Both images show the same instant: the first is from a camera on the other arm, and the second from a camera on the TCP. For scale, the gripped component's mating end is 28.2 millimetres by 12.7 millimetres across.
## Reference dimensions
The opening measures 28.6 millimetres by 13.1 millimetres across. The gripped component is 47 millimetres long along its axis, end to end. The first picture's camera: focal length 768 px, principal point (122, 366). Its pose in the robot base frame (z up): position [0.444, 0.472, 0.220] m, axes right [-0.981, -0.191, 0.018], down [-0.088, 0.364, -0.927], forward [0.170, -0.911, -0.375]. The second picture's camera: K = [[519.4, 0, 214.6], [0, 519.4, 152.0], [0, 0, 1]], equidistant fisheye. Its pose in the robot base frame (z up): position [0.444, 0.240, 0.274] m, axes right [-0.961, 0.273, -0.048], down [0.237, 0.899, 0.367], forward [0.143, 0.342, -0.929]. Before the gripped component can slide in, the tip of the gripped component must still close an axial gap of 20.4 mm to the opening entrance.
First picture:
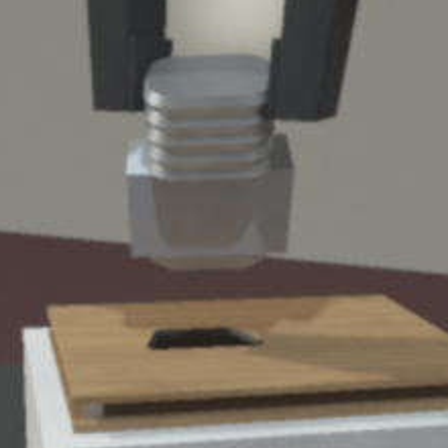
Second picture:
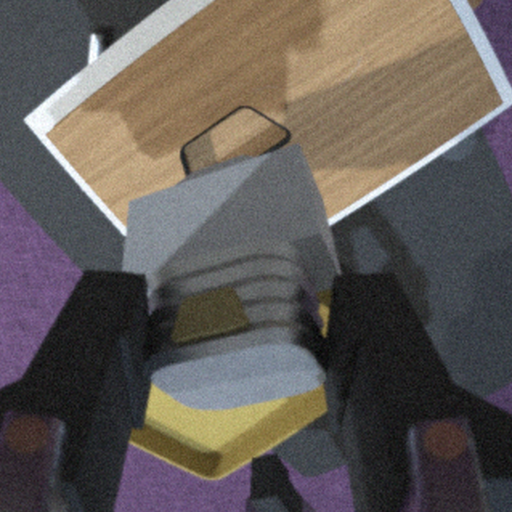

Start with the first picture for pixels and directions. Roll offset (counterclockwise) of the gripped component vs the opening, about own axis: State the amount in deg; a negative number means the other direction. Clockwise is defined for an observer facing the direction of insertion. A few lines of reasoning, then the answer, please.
Across its tip, its midline runs from (169, 260) to (244, 258)
Matched to the opening, that would run from (170, 265) to (243, 253)
So it's rolled about 13° clockwise
So: -13
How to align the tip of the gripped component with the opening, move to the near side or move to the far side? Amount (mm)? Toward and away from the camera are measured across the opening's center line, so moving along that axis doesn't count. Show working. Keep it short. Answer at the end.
The first picture: tip at (206, 259), opening at (200, 337)
The second picture: tip at (225, 176), opening at (228, 149)
Let g be the gap along the axis, d the offset away from the first picture's camera, and s the offset to the right in the first picture
s ≈ 0.4 mm
In the first picture it looks 19.7 mm out along the axis: 0.94 g + 0.34 d = 19.7
In the second picture it looks 5.9 mm out along the axis: 0.36 g - 0.86 d - 0.37 s = 5.9
Solving: g = 20.4 mm, d = 1.5 mm
So: 1.5 mm to the near side
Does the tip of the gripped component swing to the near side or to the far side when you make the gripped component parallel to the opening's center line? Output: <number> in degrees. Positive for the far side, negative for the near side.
-21
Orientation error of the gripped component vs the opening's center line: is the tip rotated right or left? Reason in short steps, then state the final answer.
Tip at (206, 259)
30 mm back along its center line: (208, 147)
If it were straight, that would be at (214, 134)
The difference has a component of 5.0 px left
At about 4.37 px/mm, that's 5.0 / 4.37 = 1.1 mm
Its rear end leans asin(1.1 / 30) = 2° that way, so its tip points right
So: Right
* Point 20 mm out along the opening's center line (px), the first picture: (205, 262)
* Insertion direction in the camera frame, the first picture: [-0.02, 0.93, 0.37]
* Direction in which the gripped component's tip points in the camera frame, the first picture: [0.06, 0.74, 0.67]
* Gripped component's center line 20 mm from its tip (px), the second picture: (230, 251)
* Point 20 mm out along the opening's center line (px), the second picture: (225, 182)
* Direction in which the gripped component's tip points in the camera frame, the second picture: [-0.04, -0.67, 0.75]
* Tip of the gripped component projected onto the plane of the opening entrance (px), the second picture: (227, 143)
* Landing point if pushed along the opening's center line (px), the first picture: (202, 335)
